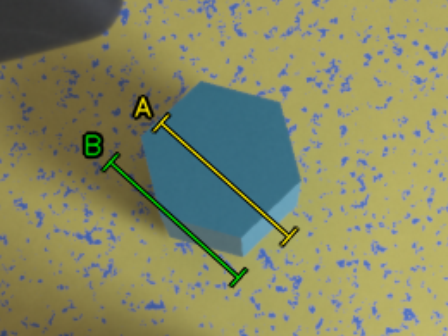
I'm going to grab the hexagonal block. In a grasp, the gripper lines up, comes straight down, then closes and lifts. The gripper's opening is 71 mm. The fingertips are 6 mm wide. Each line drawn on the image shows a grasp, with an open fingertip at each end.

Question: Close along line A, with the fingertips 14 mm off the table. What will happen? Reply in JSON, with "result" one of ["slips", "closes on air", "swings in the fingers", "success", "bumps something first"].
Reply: {"result": "success"}
